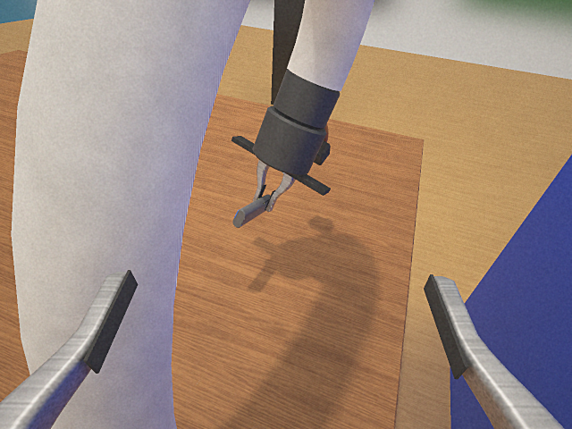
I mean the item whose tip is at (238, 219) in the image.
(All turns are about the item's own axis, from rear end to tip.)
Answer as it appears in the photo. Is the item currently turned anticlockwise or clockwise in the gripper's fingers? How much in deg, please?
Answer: clockwise, 8 degrees
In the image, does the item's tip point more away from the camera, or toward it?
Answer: toward
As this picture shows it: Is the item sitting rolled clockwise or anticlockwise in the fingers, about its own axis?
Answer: clockwise
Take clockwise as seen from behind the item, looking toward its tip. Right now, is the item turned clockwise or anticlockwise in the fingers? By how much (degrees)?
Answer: anticlockwise, 8 degrees
